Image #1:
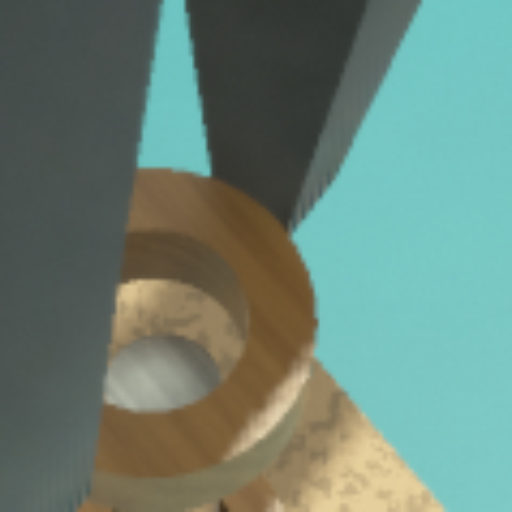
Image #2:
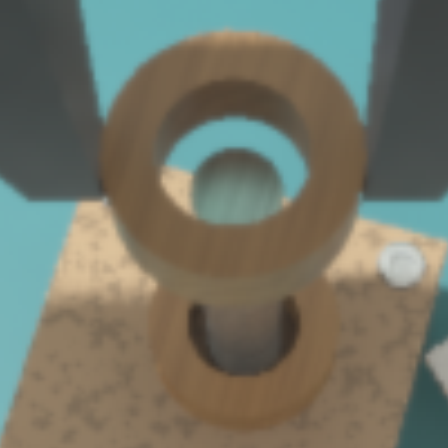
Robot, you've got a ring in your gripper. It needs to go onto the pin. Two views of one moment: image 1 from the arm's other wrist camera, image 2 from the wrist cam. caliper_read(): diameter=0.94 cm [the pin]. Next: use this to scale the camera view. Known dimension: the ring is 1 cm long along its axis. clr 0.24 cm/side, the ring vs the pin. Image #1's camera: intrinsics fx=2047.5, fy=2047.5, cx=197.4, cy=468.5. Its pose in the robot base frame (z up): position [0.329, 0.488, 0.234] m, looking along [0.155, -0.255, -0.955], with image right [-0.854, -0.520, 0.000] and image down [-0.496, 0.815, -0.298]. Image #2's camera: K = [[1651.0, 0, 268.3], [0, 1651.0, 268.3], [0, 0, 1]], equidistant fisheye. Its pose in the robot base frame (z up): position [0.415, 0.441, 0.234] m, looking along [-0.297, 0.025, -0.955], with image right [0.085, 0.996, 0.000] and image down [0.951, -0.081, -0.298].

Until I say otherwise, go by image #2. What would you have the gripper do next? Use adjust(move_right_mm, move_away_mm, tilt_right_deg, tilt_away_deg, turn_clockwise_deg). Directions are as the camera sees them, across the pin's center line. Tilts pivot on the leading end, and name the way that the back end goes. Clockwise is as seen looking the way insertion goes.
adjust(0.2, 0.9, 0, 0, 0)

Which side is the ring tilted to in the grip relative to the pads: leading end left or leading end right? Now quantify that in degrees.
Left, 0.1 degrees

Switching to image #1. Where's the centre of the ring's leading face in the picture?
(154, 364)

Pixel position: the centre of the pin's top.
(163, 388)

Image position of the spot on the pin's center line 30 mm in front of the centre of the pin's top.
(155, 233)

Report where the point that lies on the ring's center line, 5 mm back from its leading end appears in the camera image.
(152, 341)

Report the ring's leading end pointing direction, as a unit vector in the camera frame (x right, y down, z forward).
[0.00, 0.30, 0.95]

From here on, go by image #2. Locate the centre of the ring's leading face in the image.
(234, 187)

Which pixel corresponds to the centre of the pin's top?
(236, 191)

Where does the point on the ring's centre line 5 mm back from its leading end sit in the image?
(233, 168)

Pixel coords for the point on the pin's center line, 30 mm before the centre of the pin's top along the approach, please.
(229, 65)

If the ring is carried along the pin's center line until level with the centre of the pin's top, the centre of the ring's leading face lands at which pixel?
(235, 200)

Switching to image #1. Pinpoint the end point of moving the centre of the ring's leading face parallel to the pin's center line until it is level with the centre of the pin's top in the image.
(155, 380)

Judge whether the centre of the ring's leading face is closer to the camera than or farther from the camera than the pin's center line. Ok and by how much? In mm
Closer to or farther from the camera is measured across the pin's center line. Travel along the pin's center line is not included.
Farther, 0.7 mm

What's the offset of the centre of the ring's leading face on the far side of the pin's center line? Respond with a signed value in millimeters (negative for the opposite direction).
+0.7
